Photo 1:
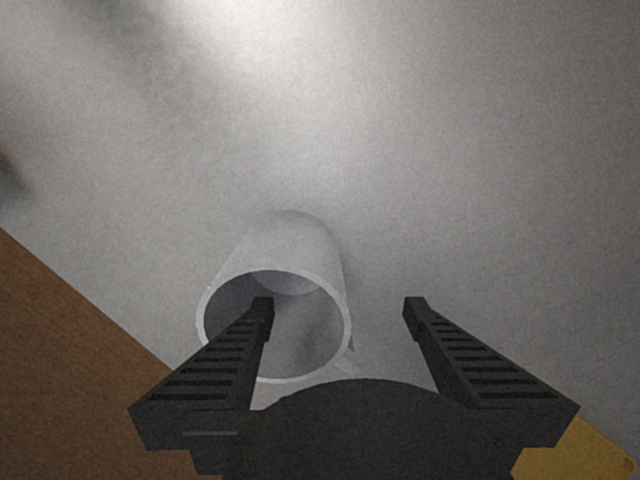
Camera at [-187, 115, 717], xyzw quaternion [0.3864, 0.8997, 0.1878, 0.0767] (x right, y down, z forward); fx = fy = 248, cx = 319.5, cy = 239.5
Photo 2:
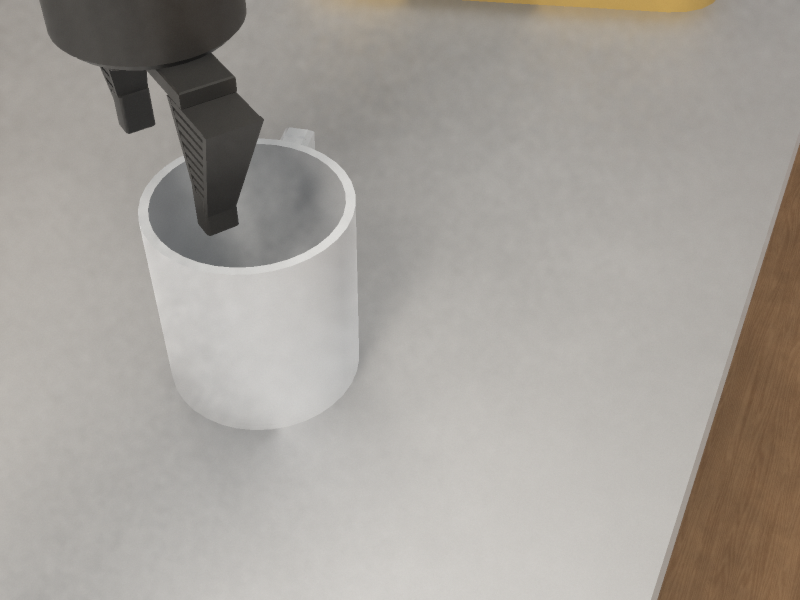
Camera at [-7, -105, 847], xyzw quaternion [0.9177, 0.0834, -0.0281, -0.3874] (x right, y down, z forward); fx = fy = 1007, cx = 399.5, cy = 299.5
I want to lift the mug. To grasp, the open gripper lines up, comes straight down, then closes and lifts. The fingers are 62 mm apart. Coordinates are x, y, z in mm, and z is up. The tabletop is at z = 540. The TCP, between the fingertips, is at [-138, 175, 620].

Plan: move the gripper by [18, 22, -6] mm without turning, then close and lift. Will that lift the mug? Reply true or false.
true

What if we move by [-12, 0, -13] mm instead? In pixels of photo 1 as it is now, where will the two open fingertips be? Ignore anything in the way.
[293, 276] and [412, 276]

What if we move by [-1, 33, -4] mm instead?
[325, 335] and [441, 335]
